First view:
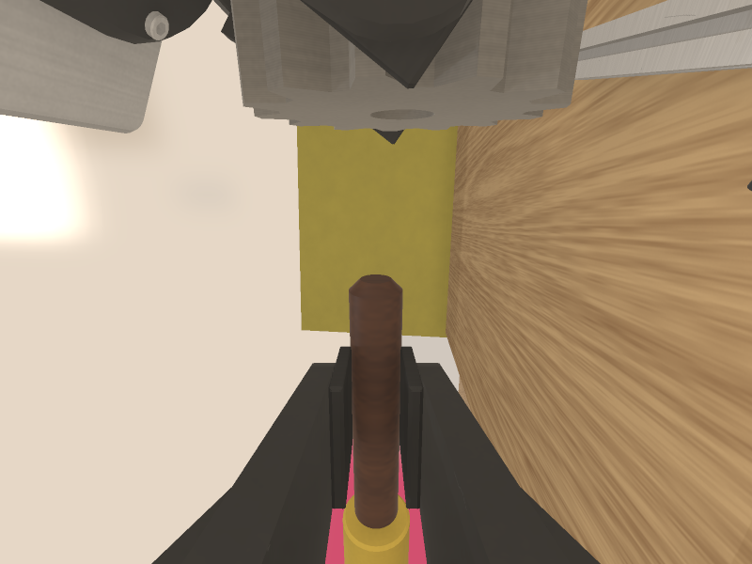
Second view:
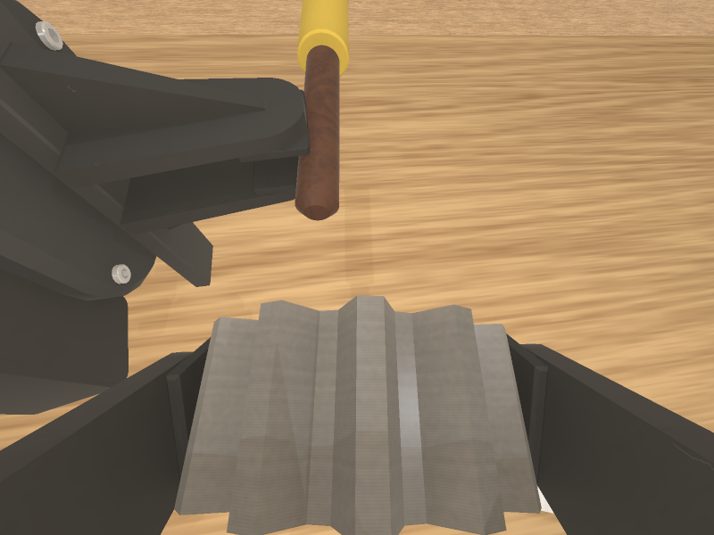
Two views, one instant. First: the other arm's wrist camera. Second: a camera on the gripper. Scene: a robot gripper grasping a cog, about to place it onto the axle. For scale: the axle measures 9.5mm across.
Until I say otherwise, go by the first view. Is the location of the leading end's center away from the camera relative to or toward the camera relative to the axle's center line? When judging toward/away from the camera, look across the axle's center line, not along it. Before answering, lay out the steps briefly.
The first view: leading end at [401, 115], axle at [375, 278]
The second view: leading end at [357, 344], axle at [316, 213]
Let g be the gap along the axis, d the offset away from the first view's camera, and s the offset to the right in the first view
s ≈ 4.3 mm
In the first view it looks 28.2 mm out along the axis: 0.96 g + 0.28 d - 0.01 s = 28.2
In the second view it looks 8.6 mm across the axis (right is positive): 0.99 d + 0.12 s = 8.6
Solving: g = 27.0 mm, d = 8.2 mm
Answer: away
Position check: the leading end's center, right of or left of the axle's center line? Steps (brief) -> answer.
Leading end at [401, 115], axle at [375, 278]
Gap along the axis ≈ 27.0 mm
Pushed straight on, it lands at [399, 267]
Its miss has a component of 23.1 px right
Scale that way ≈ 5.43 px/mm
Offset = 23.1 / 5.43 = 4.3 mm
Answer: right
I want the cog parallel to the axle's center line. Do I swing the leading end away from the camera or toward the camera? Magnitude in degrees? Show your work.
Leading end at [401, 115]
10 mm back along its center line: [403, 46]
If it were straight, that would be at [403, 47]
The difference has a component of 0.7 px toward the camera
At about 2.38 px/mm, that's 0.7 / 2.38 = 0.3 mm
Its rear end leans asin(0.3 / 10) = 2° that way, so its leading end points away from the camera
Answer: toward, 2°
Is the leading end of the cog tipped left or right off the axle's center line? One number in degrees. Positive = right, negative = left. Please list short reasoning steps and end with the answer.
Leading end at [401, 115]
10 mm back along its center line: [403, 46]
If it were straight, that would be at [403, 47]
The difference has a component of 0.1 px left
At about 6.16 px/mm, that's 0.1 / 6.16 = 0.0 mm
Its rear end leans asin(0.0 / 10) = 0° that way
Answer: 0
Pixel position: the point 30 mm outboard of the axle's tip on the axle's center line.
[375, 82]
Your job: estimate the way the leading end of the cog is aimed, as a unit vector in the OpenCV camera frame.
[0.00, 0.95, 0.32]
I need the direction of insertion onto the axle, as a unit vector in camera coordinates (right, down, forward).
[0.00, 0.96, 0.29]
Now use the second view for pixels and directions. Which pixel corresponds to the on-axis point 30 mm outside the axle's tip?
[311, 357]
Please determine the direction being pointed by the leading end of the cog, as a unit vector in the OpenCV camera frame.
[0.01, -0.90, 0.44]
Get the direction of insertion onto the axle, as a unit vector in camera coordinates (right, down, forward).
[-0.02, -0.90, 0.44]
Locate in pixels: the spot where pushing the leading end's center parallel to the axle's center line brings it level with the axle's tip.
[354, 224]
